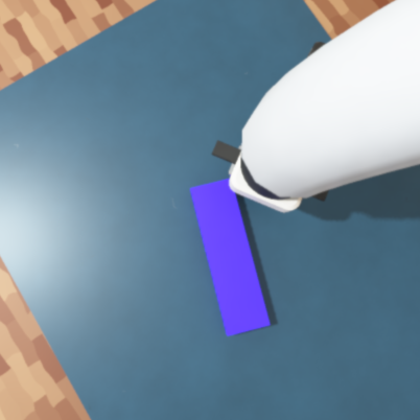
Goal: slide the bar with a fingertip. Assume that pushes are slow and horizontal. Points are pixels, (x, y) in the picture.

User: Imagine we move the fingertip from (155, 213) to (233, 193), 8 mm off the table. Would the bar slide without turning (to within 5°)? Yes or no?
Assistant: No
